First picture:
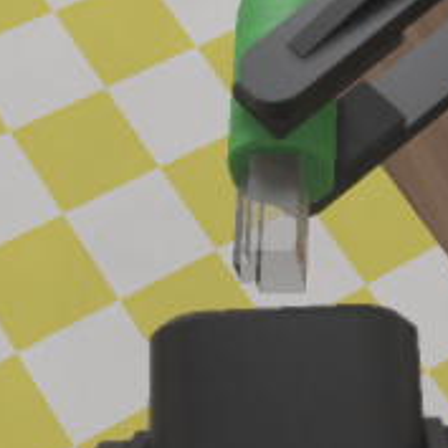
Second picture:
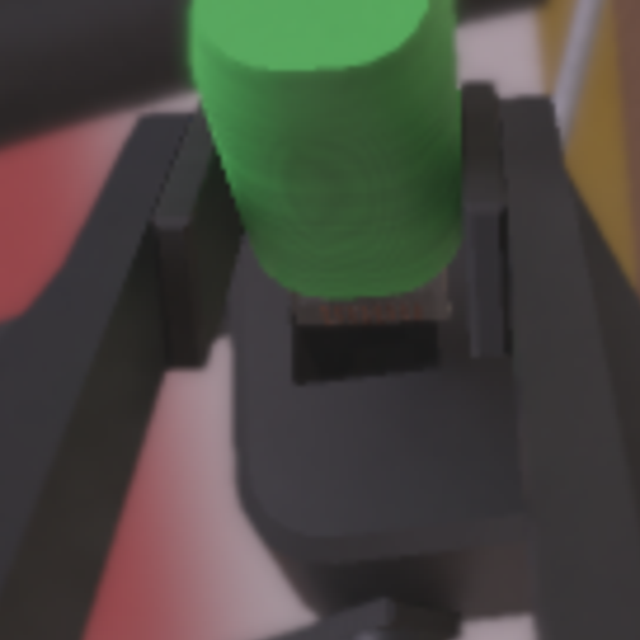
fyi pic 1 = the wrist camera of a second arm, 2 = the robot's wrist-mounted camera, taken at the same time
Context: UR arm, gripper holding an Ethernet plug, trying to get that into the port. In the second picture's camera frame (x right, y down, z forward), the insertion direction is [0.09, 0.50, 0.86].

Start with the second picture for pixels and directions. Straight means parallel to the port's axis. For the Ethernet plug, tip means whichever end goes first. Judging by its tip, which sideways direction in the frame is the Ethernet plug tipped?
Left

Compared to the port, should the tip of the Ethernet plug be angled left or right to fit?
Right.

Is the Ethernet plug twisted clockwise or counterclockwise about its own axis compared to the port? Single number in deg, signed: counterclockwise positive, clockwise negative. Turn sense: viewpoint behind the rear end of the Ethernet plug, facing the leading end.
-3.2

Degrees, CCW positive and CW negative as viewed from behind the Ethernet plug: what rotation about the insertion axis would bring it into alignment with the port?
3.2°

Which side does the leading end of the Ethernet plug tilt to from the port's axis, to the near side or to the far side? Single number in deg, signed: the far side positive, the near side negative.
4.3

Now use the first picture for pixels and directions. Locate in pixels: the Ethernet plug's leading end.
(276,274)

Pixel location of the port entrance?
(276,337)

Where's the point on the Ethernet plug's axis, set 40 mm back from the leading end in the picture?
(288,29)

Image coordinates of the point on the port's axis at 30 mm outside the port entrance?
(271,132)

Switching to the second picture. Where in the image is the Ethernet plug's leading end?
(373,283)

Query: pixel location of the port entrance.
(364,337)

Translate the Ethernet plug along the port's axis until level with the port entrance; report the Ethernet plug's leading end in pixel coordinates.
(389,334)

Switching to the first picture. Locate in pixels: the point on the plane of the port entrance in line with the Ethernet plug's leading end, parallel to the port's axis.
(278,343)
